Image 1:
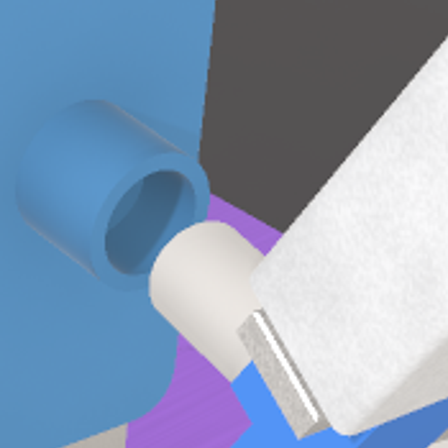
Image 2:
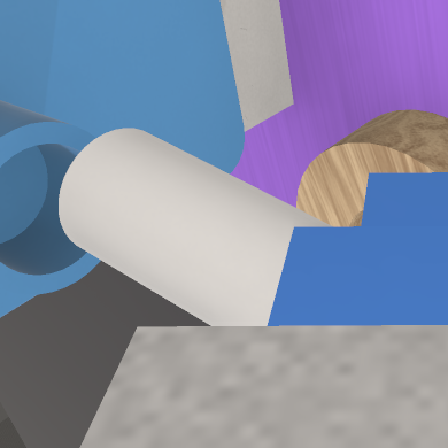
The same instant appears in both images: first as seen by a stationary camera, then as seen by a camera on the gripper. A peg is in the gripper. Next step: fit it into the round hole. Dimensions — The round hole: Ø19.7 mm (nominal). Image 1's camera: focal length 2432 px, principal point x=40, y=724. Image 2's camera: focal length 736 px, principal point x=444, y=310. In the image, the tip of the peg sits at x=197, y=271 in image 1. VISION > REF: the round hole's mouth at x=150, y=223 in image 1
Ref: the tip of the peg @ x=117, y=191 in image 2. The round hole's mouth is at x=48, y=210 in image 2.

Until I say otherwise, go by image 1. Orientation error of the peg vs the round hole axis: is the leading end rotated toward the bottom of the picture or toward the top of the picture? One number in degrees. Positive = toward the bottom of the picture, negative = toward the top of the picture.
-5
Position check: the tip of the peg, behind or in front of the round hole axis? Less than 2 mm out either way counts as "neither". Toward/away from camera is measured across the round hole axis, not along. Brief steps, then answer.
Image 1: leading end at x=197, y=271, round hole at x=150, y=223
Image 2: leading end at x=117, y=191, round hole at x=48, y=210
Let g be the gap along the axis, d the offset away from image 1's camera, and s the offset downward in image 1
s ≈ 2.0 mm
In image 1 it looks 11.2 mm out along the axis: 0.75 g + 0.66 d = 11.2
In image 2 it looks -6.3 mm across the axis (down is positive): -0.99 d - 0.14 s = -6.3
Solving: g = 9.6 mm, d = 6.1 mm
Answer: behind
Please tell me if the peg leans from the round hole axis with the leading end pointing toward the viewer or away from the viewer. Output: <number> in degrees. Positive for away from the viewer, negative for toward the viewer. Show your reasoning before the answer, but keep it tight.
If it were straight, the peg would be seen about 50° from end-on
It's seen about 44° from end-on
Its rear end leans 50 - 44 = 6° toward the viewer, so its leading end points away from the viewer
Answer: 6
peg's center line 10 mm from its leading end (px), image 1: x=227, y=299
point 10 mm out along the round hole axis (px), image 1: x=186, y=249
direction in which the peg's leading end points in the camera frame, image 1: [-0.47, -0.59, 0.65]
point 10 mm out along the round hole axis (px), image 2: x=95, y=230
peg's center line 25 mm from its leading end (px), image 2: x=251, y=265
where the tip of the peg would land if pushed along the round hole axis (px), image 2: x=73, y=174
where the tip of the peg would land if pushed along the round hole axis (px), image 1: x=162, y=246
